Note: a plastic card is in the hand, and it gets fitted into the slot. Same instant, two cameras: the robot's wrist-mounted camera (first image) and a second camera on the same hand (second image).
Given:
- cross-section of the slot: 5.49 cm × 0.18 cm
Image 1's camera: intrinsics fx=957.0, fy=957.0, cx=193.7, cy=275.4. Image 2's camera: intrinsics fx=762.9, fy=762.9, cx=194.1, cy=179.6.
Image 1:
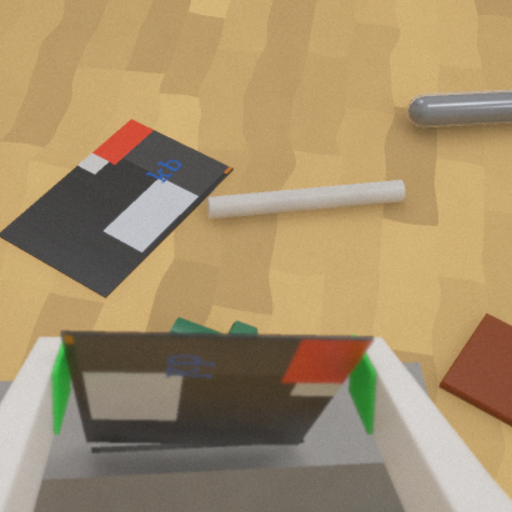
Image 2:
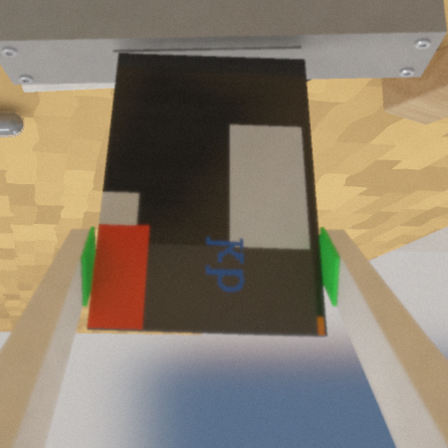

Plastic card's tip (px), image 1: (192, 442)
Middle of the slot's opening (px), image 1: (198, 445)
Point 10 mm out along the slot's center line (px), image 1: (199, 424)
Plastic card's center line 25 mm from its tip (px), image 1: (198, 419)
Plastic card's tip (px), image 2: (211, 56)
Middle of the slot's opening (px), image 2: (206, 49)
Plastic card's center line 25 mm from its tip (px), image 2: (210, 123)
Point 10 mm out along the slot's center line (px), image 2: (206, 80)
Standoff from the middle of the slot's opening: 2.7 mm
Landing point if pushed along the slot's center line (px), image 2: (211, 47)
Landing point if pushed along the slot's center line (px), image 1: (192, 447)

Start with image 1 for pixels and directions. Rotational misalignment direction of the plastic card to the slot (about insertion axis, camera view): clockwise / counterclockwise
clockwise

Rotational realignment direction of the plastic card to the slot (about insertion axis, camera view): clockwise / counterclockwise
counterclockwise

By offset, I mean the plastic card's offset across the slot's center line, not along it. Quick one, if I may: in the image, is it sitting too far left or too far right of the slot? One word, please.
left

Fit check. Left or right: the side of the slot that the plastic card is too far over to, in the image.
Left

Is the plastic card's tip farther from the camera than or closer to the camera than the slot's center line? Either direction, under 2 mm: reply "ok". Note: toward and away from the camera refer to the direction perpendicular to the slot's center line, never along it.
ok

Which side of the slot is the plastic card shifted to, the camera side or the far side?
The camera side, 0.9 mm.

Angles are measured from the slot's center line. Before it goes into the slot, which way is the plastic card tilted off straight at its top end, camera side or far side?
Camera side

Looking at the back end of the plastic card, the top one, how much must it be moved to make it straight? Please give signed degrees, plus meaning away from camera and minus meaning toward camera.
+18°
